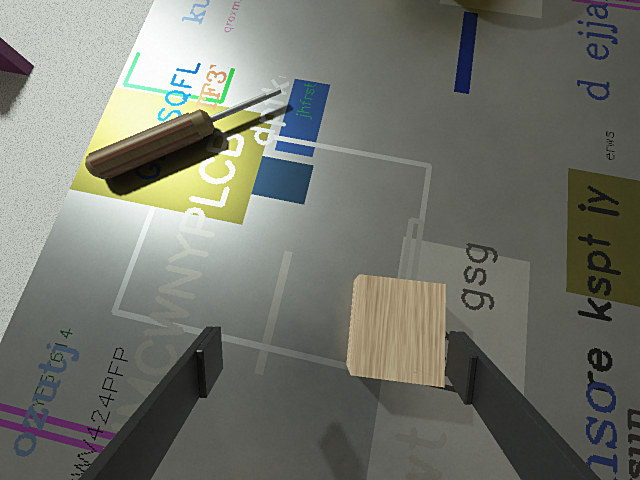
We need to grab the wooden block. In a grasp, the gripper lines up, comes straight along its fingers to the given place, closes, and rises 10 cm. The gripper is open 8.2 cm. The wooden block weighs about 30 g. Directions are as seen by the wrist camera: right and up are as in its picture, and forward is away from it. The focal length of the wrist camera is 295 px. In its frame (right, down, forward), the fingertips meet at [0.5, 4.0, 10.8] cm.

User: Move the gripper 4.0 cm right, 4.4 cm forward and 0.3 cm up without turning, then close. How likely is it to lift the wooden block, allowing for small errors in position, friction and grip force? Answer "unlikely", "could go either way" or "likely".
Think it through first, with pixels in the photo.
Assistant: Open fingertips: [328, 309] and [488, 312]
Their height above the table: 1.1 cm
Way in: clear.
The fingers overlap it by 2.2 cm from their tips.
Width at the pads: 4.1 cm
Once gripped, the pads press on it head-on.
Weight: about 30 g
Center of mass: [393, 326]
The pads can hold that.
Answer: likely
